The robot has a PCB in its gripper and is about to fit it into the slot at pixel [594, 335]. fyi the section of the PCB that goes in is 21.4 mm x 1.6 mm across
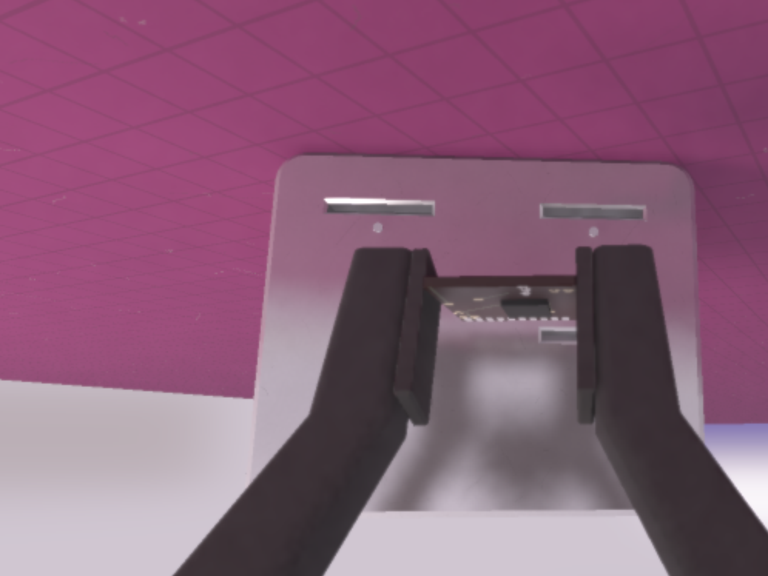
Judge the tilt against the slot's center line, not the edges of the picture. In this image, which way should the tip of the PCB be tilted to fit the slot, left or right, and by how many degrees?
Left, 4 degrees

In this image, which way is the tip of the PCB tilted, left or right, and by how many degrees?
Right, 4 degrees

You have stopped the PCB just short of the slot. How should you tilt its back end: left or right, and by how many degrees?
Right, 4°

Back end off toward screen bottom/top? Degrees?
Toward screen bottom, 2°

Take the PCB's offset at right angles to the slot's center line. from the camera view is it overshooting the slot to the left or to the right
to the left

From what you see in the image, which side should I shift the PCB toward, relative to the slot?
The right

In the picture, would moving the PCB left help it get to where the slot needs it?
No

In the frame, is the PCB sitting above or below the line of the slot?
Above

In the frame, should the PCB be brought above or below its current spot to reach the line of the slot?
Below

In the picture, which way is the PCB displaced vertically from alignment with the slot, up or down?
Up
